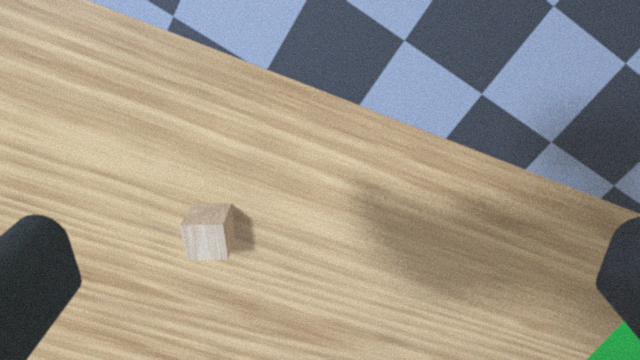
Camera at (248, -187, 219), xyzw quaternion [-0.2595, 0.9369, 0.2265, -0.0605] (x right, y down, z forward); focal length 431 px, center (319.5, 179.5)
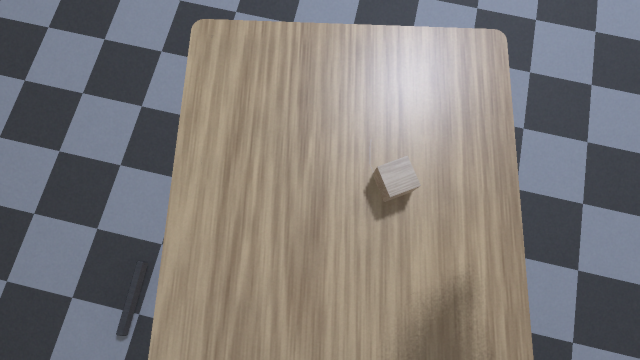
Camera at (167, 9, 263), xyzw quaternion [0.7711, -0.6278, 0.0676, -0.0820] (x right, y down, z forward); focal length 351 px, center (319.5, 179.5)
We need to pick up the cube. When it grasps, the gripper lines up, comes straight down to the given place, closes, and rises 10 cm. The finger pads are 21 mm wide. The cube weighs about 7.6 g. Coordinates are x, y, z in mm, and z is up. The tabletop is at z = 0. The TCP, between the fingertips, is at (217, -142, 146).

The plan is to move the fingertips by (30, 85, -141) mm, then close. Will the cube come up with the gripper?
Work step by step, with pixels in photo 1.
Open fingertips: (107, 183) and (301, 183)
Their height above the table: 5 mm
Way in: clear.
Between the pads: nothing. They close 5 mm to the side of it.
Answer: No

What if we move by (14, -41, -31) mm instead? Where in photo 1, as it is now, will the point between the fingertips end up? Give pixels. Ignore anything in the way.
(378, 19)
